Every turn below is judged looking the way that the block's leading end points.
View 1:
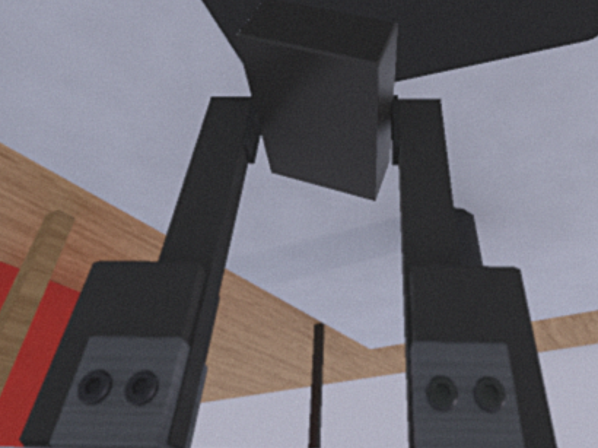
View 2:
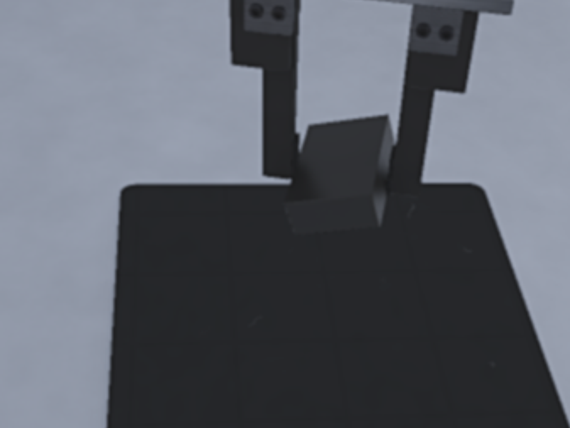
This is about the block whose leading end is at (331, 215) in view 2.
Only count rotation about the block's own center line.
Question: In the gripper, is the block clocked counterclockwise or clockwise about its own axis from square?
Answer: clockwise
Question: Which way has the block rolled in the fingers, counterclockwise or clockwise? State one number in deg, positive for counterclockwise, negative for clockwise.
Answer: -17
